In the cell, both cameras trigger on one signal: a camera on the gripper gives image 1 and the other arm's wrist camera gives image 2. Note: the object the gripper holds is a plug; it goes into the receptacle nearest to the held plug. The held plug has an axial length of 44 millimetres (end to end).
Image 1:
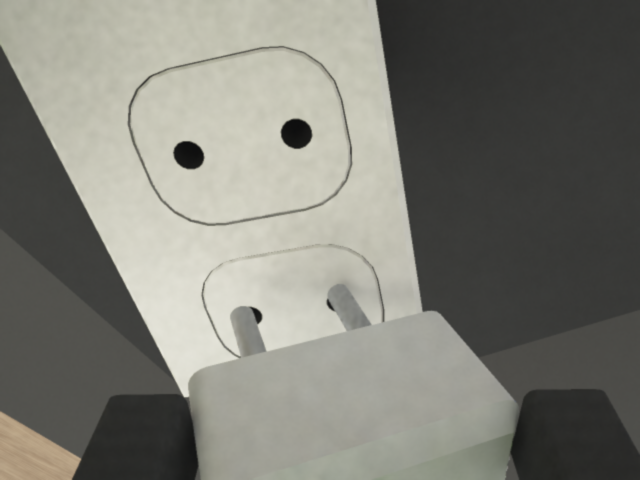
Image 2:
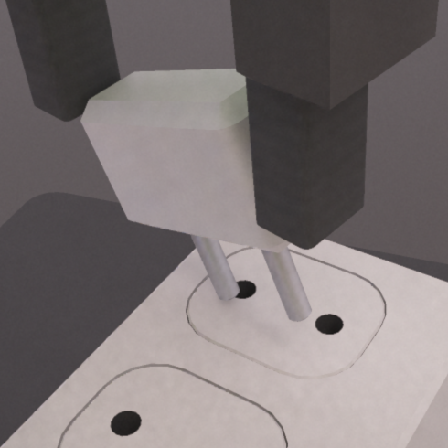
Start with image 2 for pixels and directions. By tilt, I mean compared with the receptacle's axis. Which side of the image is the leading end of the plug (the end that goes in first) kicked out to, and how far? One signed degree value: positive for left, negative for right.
-16°

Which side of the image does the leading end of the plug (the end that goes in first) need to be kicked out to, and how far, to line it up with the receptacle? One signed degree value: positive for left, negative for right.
16°

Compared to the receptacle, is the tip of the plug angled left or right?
Right.

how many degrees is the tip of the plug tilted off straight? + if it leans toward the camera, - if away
+12°

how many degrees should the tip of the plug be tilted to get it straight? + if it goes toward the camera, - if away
-12°

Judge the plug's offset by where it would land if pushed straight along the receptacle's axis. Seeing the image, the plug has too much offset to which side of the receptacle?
The left

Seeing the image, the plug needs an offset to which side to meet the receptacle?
The right

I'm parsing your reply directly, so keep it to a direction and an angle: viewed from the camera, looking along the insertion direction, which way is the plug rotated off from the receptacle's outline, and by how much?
clockwise 10°

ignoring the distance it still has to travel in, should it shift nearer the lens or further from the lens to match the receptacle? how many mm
further from the lens, 4.2 mm
